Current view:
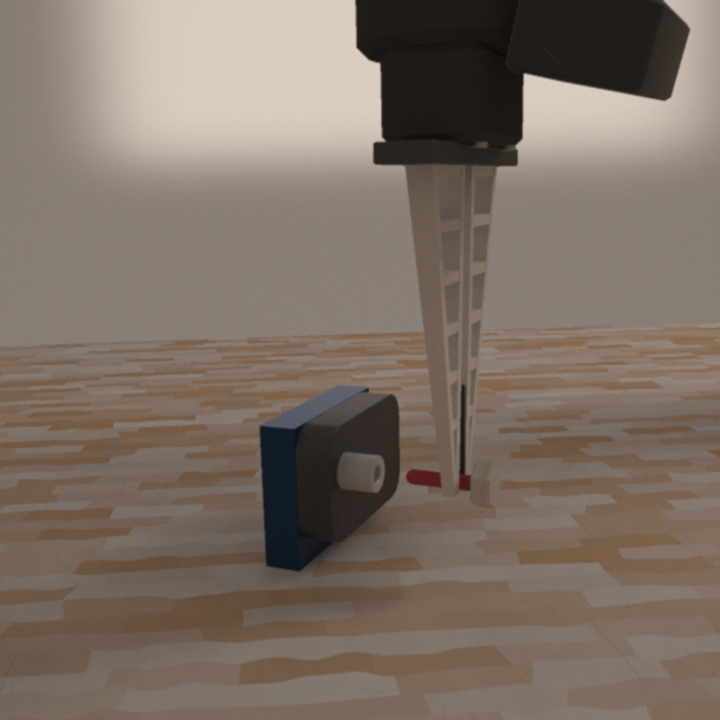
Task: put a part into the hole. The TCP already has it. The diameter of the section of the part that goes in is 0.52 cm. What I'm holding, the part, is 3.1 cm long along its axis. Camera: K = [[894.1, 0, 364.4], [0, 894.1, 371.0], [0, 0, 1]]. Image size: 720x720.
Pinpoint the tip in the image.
[406, 476]

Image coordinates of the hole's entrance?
[377, 474]

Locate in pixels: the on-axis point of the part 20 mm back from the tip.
[463, 482]

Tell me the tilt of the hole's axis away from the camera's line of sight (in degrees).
69°

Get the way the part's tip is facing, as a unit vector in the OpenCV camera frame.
[-0.92, -0.06, 0.38]

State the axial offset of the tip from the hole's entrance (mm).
9.6 mm

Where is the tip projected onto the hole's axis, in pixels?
[404, 477]

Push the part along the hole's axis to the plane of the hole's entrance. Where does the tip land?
[380, 473]

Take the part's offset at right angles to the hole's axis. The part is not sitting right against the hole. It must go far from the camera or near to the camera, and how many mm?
Near to the camera, by 2.4 mm.
